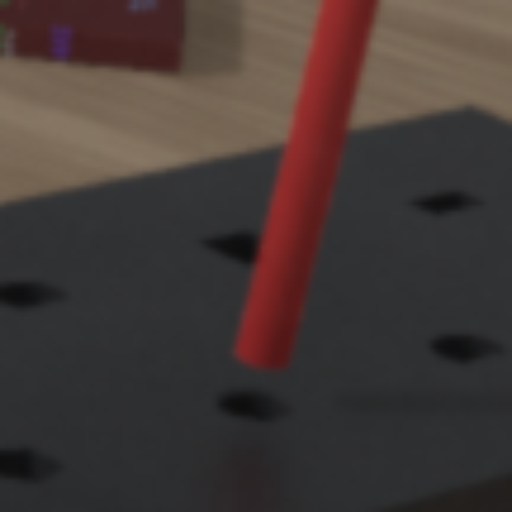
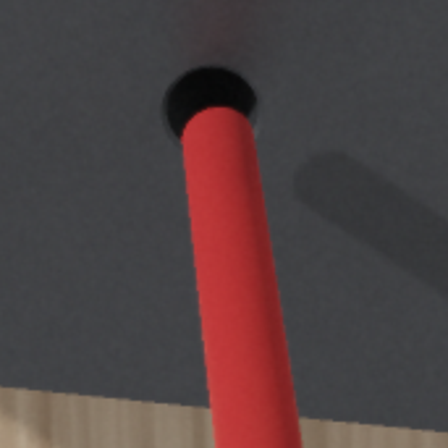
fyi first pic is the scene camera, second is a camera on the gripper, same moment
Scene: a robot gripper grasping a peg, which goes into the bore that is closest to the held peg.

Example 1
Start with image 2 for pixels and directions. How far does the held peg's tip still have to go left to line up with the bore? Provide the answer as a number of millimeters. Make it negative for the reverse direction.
+0.4

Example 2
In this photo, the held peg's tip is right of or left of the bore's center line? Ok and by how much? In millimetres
0.4 mm right

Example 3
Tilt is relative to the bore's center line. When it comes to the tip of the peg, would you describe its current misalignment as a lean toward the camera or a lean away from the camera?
Toward

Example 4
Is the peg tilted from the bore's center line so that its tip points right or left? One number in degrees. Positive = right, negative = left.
-3.6

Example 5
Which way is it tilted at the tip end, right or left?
left

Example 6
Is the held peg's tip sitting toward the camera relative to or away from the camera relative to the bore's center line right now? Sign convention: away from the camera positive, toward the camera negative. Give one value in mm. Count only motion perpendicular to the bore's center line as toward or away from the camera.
0.0

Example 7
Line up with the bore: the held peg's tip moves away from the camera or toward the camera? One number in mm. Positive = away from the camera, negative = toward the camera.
0.0
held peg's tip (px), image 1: (262, 357)
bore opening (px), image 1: (254, 404)
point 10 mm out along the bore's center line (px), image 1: (265, 307)
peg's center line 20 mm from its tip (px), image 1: (309, 166)
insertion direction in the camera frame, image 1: [-0.12, 0.92, 0.37]
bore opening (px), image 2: (212, 112)
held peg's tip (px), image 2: (218, 138)
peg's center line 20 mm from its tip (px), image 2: (238, 293)
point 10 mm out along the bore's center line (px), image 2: (212, 170)
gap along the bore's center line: 4.8 mm
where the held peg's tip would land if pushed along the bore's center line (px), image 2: (217, 112)
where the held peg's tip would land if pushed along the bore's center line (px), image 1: (257, 403)
